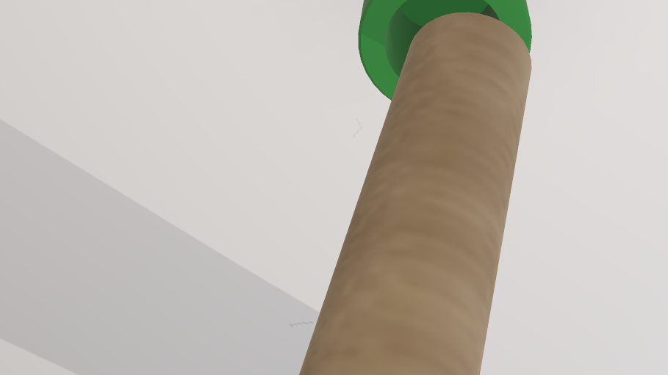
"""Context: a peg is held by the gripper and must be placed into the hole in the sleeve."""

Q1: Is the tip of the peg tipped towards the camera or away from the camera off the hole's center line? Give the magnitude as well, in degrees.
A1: towards, 9.0 deg
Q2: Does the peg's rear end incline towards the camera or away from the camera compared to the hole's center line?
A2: away
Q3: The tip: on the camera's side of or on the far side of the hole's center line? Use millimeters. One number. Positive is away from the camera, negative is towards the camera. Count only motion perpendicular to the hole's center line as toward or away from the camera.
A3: 0
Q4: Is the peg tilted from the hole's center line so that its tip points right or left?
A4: right
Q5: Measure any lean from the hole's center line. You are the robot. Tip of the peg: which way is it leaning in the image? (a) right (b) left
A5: a
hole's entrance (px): (443, 43)
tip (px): (468, 64)
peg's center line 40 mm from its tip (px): (407, 309)
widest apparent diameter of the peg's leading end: 124 px
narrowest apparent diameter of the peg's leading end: 98 px
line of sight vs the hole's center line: 26.6 deg
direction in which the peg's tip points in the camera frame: [0.25, -0.71, 0.65]
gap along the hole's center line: 7 mm
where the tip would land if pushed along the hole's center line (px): (467, 39)
